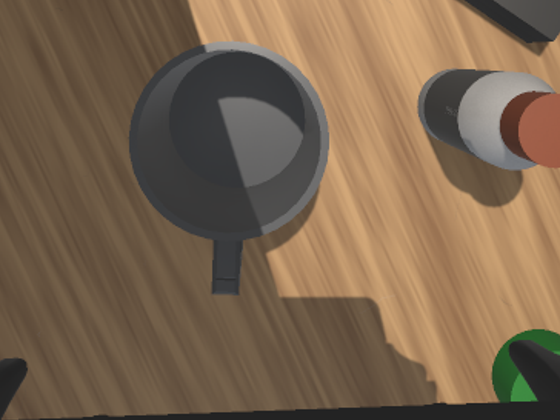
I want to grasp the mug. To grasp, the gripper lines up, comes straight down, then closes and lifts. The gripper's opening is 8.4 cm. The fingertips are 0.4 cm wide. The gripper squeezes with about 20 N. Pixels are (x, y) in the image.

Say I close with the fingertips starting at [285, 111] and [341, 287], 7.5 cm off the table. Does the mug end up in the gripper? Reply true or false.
true
